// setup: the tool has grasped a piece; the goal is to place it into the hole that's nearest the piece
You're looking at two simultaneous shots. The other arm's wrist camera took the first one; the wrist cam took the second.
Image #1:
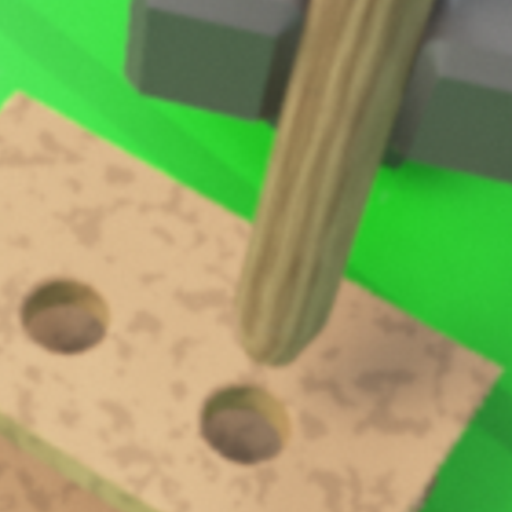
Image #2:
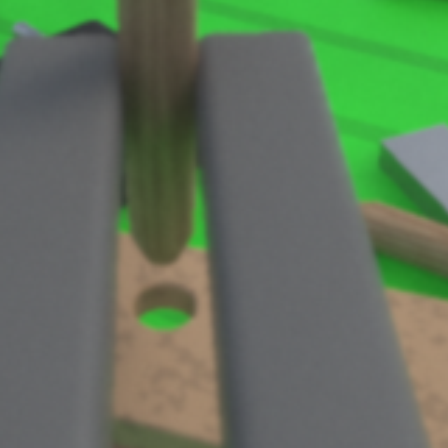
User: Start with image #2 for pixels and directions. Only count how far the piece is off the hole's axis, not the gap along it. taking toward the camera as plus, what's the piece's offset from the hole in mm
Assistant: +1.6 mm
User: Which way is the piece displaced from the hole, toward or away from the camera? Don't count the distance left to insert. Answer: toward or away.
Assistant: toward
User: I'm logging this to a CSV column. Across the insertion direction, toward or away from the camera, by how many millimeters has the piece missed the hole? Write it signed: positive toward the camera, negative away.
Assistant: 1.6
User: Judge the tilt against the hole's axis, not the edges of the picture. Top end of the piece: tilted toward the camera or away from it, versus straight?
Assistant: Toward
